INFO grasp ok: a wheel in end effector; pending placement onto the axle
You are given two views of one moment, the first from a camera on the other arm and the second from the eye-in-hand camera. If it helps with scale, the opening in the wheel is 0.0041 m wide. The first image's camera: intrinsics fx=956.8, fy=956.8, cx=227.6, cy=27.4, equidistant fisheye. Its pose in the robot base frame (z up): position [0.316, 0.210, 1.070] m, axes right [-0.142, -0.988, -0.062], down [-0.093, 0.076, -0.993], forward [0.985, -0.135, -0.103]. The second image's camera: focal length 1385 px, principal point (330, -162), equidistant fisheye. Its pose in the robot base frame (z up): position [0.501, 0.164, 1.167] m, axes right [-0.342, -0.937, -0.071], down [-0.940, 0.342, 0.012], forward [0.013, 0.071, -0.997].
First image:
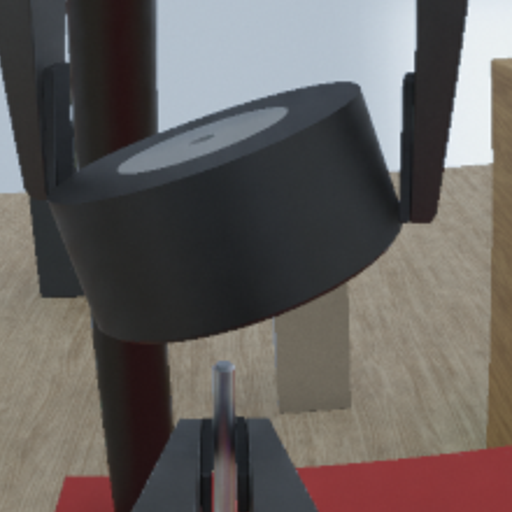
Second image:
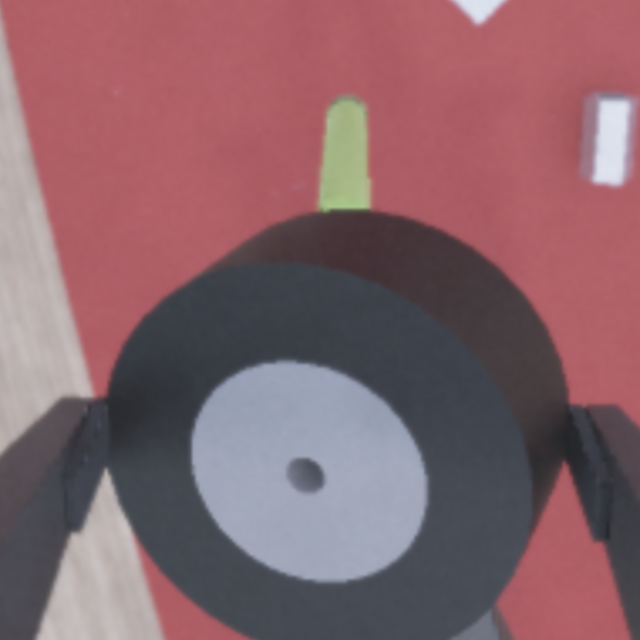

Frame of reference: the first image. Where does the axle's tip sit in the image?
(223, 363)
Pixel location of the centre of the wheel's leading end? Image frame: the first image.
(250, 269)
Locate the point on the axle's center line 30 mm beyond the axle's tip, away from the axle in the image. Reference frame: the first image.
(221, 166)
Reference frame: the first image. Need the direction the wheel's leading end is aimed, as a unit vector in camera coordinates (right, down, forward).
[0.33, 0.94, 0.05]
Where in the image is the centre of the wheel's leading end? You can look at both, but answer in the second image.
(370, 399)
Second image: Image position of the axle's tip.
(338, 361)
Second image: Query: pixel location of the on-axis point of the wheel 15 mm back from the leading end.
(323, 455)
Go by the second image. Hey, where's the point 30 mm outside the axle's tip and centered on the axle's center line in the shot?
(334, 466)
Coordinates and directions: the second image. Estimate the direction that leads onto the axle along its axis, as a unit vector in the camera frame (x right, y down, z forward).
[0.02, 0.00, 1.00]
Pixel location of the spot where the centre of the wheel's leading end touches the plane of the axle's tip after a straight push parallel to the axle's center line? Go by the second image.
(369, 353)
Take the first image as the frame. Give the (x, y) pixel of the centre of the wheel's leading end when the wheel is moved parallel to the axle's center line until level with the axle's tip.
(250, 362)
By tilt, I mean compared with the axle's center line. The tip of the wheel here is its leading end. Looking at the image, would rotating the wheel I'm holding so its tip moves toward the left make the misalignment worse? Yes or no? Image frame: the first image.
No
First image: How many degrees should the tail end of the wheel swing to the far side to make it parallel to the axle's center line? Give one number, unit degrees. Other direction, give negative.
-3
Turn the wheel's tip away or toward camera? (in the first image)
away
